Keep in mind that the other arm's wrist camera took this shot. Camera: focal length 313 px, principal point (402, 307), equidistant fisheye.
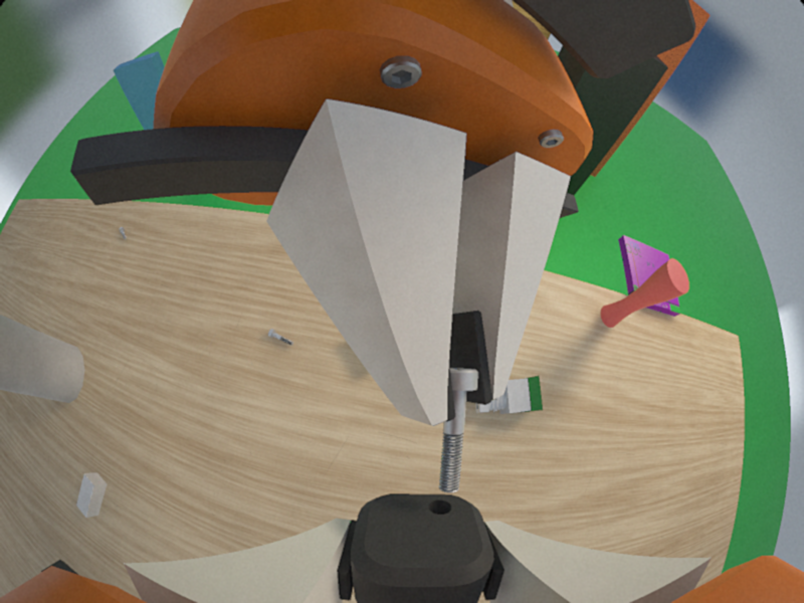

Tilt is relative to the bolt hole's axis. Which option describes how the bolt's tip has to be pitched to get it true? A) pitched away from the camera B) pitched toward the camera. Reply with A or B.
A

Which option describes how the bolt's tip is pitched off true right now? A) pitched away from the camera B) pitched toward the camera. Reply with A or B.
B

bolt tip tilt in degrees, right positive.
2

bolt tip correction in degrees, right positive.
-2

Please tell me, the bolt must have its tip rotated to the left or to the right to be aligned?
To the left.

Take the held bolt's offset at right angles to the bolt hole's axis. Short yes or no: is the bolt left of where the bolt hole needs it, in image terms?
No
